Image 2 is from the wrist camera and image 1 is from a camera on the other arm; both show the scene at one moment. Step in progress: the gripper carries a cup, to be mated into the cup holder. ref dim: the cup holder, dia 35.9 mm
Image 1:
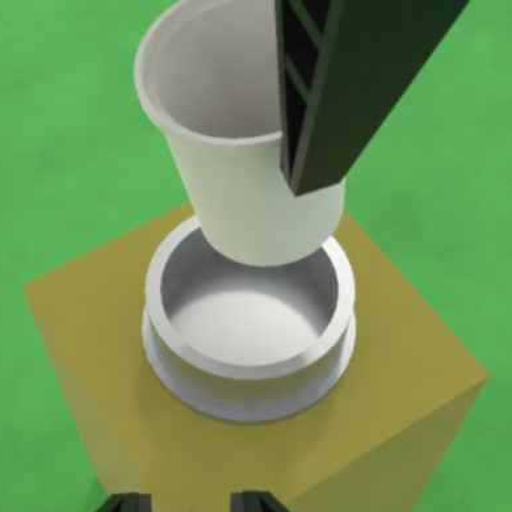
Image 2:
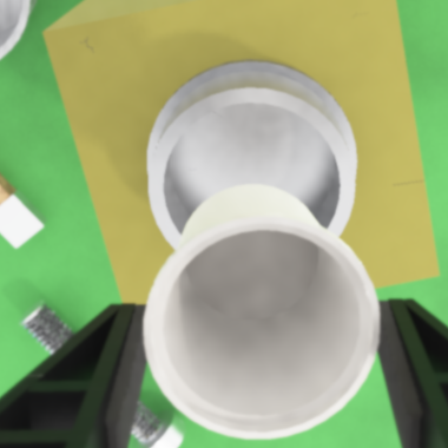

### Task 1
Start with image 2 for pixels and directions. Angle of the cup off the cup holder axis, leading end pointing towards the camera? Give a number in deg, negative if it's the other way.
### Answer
-7
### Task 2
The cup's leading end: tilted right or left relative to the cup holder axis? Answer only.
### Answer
Left
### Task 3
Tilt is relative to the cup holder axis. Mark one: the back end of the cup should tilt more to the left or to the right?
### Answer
left
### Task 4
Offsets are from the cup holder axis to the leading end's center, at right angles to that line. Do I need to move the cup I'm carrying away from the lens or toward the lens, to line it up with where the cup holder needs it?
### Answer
I need to move it toward the lens.
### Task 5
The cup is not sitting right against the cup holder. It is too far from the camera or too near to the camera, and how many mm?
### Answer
Too far from the camera, by 3.4 mm.
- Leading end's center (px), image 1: (270, 205)
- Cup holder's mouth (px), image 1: (249, 286)
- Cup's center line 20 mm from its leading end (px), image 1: (257, 126)
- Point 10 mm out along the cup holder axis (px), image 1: (250, 257)
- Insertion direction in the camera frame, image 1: [0.01, 0.47, 0.88]
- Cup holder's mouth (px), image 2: (252, 188)
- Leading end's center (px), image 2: (251, 254)
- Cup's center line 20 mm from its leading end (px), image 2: (257, 293)
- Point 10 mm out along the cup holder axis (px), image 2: (252, 206)
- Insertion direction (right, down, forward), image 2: [-0.04, -0.32, 0.95]
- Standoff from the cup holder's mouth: 24.5 mm
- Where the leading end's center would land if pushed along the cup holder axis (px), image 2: (252, 204)
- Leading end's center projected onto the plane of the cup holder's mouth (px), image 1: (265, 281)
